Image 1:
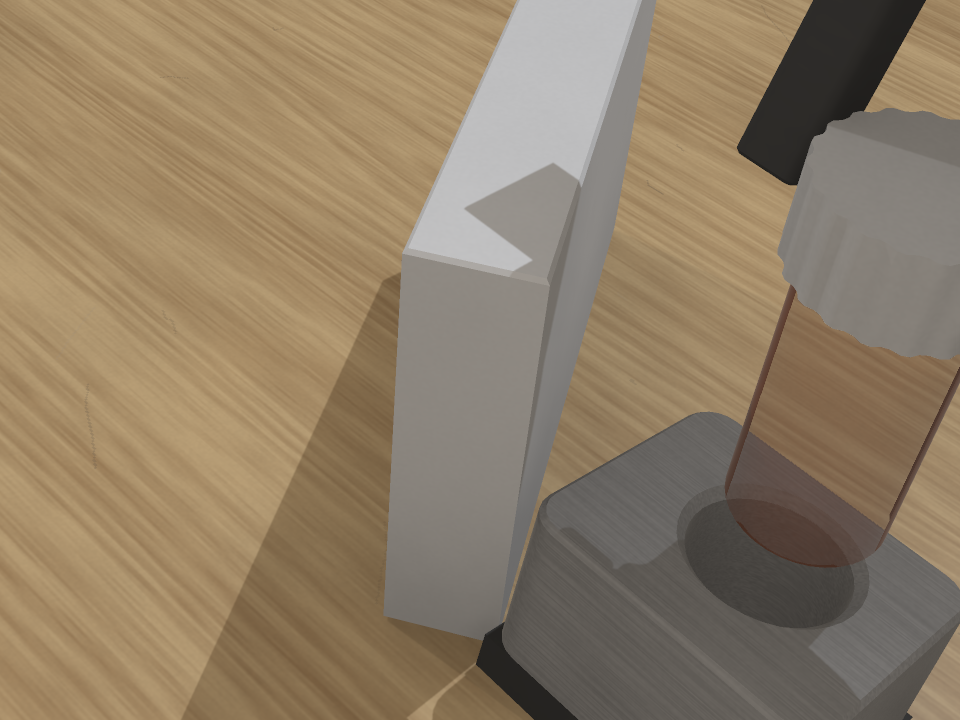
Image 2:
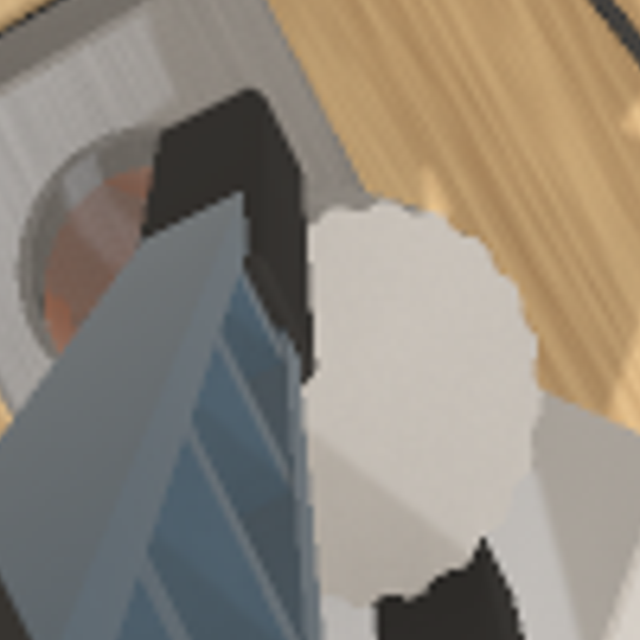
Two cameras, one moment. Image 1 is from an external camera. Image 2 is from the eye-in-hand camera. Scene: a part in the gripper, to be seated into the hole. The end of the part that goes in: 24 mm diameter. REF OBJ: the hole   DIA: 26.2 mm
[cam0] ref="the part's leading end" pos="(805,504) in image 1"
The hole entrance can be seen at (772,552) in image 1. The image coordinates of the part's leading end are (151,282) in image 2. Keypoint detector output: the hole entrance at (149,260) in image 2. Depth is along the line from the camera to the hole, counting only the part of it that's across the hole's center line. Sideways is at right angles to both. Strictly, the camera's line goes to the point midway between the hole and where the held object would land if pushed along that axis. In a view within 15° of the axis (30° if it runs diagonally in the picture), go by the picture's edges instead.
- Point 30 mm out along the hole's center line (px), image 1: (842,400)
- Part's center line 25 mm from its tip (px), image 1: (853,384)
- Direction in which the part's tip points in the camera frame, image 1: [-0.10, 0.71, 0.70]
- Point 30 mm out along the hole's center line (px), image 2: (206,336)
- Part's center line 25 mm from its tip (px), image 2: (230,324)
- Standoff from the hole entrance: 10.0 mm
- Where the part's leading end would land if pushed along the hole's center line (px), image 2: (134,259)
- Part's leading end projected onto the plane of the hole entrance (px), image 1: (783,552)

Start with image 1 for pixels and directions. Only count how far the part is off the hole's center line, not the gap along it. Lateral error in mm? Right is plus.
1.4 mm

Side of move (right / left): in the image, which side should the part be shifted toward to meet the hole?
Left

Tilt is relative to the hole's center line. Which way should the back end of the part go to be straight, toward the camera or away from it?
Away from the camera, by 8°.

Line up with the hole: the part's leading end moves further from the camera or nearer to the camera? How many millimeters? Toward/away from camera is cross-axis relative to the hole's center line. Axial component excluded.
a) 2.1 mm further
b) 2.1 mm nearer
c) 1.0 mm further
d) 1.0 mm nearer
d

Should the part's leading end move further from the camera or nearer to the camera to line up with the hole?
Nearer

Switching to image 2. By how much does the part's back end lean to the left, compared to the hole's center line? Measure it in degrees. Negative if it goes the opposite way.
-7
